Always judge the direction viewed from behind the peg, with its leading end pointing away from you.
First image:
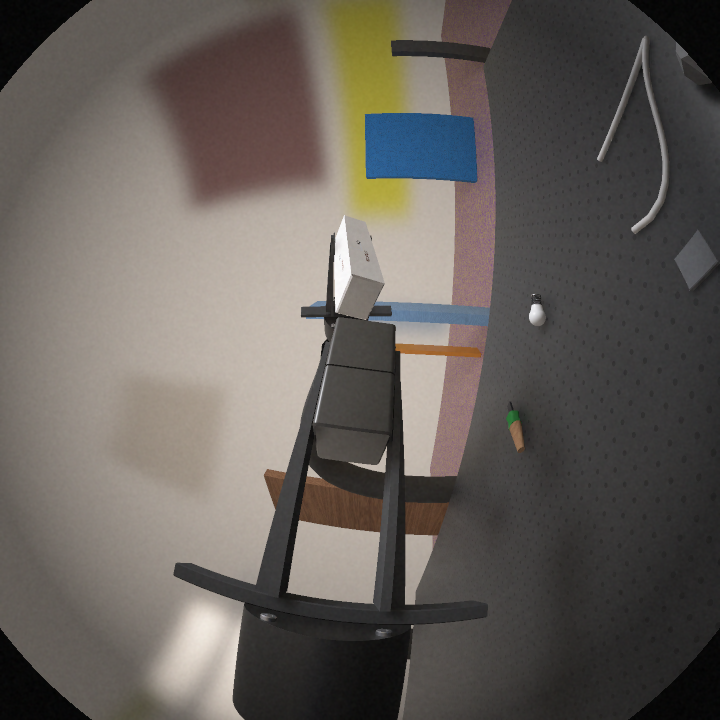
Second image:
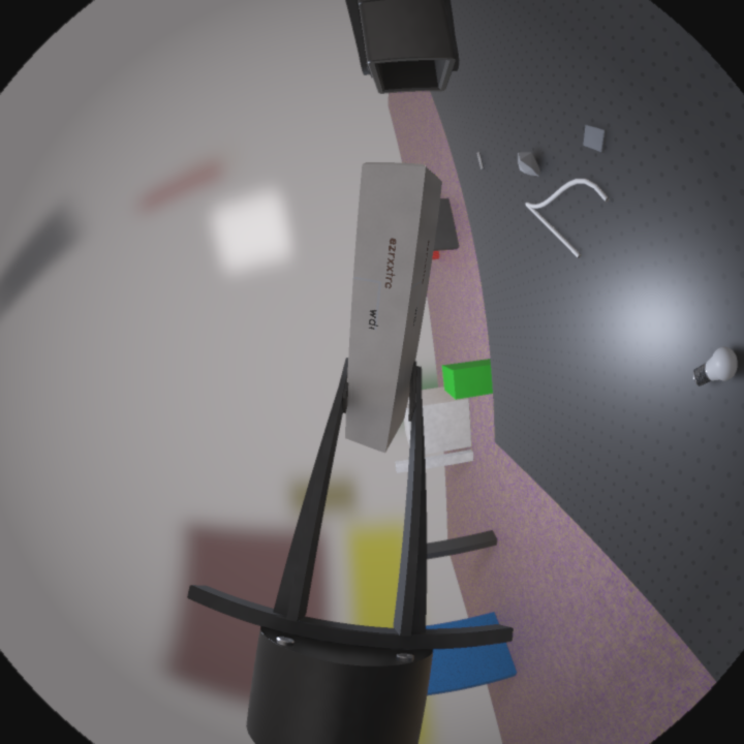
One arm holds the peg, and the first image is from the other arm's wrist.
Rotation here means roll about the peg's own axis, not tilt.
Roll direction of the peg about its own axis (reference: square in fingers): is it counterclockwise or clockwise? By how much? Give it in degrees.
counterclockwise, 18.0°
